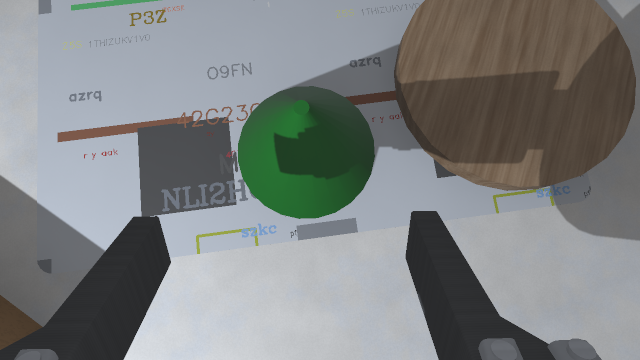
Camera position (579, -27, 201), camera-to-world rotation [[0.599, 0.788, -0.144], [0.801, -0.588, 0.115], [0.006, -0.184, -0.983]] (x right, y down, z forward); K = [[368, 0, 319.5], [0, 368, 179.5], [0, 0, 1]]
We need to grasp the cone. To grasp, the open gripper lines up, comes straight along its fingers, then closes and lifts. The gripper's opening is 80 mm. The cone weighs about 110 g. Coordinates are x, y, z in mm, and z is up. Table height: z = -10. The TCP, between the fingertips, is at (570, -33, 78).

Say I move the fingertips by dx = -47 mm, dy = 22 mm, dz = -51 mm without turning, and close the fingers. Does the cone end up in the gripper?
No

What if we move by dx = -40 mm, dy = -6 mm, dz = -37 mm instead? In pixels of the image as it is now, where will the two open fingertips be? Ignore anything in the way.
(139, 176) and (320, 172)

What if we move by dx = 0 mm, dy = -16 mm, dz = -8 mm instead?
(134, 270) and (366, 265)

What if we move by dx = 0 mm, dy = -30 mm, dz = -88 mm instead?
(183, 277) and (327, 274)

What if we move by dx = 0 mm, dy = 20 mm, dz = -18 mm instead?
(228, 210) and (436, 206)

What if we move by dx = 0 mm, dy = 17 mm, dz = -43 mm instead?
(236, 219) and (414, 216)

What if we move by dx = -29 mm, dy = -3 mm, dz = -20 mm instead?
(140, 186) and (343, 183)

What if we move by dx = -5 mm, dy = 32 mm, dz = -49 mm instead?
(259, 192) and (429, 188)
